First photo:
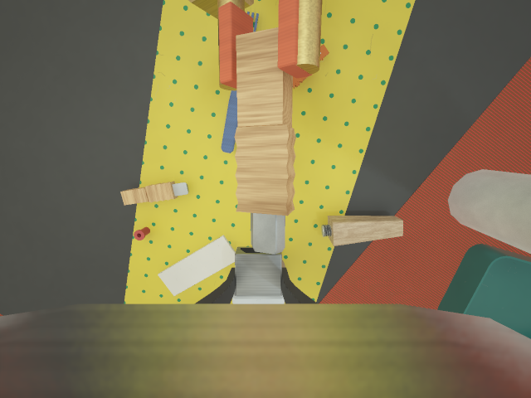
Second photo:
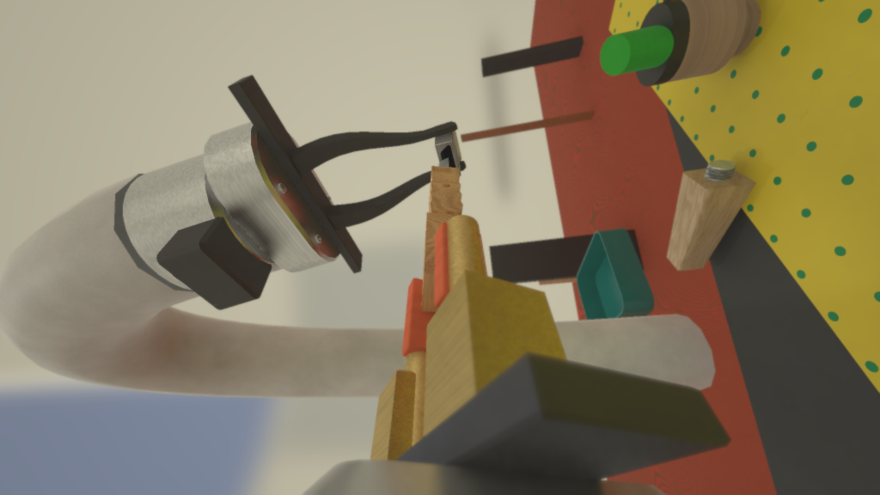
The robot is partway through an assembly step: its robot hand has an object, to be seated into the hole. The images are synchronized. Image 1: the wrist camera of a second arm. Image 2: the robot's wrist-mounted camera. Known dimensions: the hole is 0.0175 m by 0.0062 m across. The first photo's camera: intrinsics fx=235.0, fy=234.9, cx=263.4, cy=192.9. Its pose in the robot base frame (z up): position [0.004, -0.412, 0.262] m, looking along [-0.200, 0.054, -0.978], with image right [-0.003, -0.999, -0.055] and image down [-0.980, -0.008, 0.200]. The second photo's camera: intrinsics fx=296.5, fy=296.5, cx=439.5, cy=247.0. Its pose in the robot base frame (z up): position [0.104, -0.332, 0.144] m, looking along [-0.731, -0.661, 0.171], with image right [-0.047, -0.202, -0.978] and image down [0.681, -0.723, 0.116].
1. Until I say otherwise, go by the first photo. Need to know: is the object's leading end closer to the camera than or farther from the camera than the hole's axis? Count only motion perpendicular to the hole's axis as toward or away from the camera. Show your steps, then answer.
The first photo: tip at x=266, y=251, hole at x=258, y=250
The second photo: tip at x=442, y=169, hole at x=448, y=161
Let g be the gap along the axis, d the offset away from the first photo's camera, and s the offset to the right in the first photo
s ≈ 3.4 mm
In the first photo it looks -0.4 mm out along the axis: 0.92 g + 0.38 d - 0.01 s = -0.4
In the second photo it looks -3.3 mm across the axis (right is positive): 0.98 d + 0.2 s = -3.3
Solving: g = 1.3 mm, d = -4.1 mm
=> Closer
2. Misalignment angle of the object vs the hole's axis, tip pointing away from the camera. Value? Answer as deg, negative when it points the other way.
0
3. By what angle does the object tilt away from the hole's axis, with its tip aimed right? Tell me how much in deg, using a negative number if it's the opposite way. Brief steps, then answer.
Tip at x=266, y=251
50 mm back along its center line: x=265, y=135
If it were straight, that would be at x=266, y=135
The difference has a component of 0.2 px left
At about 2.43 px/mm, that's 0.2 / 2.43 = 0.1 mm
Its back end leans asin(0.1 / 50) = 0° that way
=> 0
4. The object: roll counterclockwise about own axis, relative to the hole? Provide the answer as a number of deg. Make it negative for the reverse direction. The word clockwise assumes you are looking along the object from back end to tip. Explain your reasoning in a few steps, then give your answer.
Across its tip, its midline runs from x=252, y=249 to x=280, y=253
Matched to the hole, that would run from x=250, y=251 to x=281, y=251
So it's rolled about 20° clockwise
=> -20
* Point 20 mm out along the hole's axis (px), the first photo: x=258, y=207
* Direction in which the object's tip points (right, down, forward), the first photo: [0.00, 0.99, 0.15]
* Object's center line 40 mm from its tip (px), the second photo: x=443, y=213
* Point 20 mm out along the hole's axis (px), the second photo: x=449, y=180
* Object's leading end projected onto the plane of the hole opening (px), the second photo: x=442, y=168
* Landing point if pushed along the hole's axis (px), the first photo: x=266, y=253
